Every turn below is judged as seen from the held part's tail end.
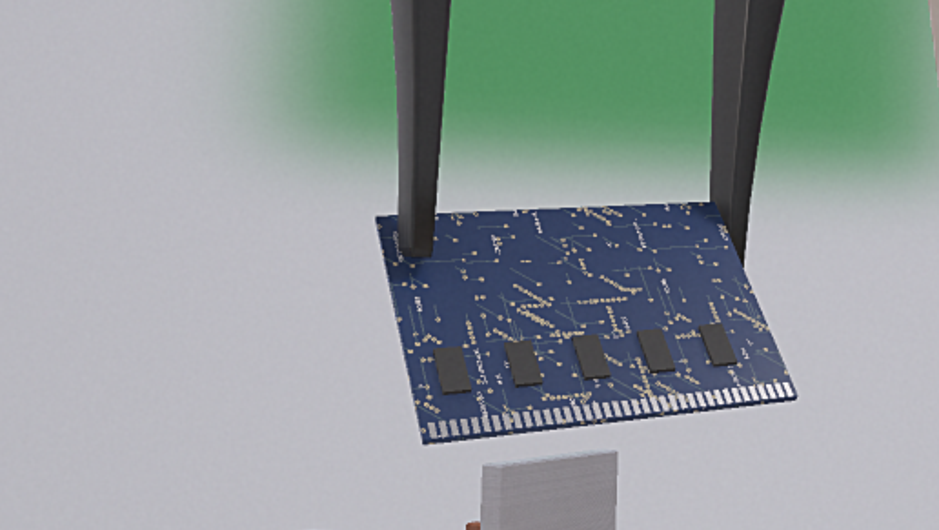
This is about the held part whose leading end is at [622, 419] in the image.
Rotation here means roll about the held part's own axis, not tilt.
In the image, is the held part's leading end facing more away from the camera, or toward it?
Toward

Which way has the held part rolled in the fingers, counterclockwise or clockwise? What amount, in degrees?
10 degrees clockwise

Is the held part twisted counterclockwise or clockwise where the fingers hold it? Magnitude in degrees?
10 degrees clockwise
